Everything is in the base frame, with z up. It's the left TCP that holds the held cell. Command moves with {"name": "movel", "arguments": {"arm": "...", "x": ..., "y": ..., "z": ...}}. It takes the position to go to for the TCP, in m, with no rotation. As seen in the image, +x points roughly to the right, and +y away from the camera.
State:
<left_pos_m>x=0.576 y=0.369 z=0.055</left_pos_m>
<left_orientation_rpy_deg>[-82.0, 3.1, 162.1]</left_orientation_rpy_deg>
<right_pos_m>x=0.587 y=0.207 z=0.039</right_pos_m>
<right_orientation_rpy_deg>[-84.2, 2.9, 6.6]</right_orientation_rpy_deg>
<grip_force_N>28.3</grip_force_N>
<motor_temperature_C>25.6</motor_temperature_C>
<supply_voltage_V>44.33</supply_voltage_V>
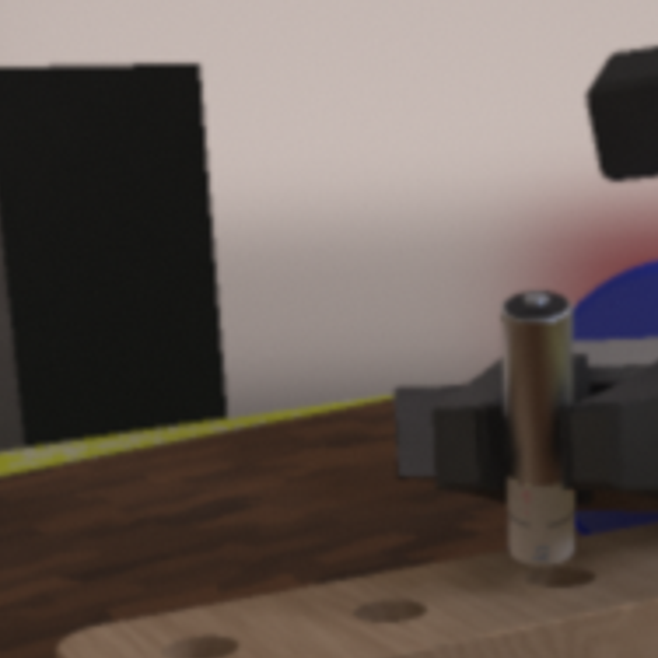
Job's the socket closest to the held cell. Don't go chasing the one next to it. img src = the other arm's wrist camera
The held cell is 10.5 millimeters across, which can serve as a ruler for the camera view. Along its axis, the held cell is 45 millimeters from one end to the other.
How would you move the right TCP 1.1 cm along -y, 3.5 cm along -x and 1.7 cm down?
{"name": "movel", "arguments": {"arm": "right", "x": 0.552, "y": 0.196, "z": 0.022}}
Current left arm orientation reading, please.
[-82.0, 3.1, 162.1]
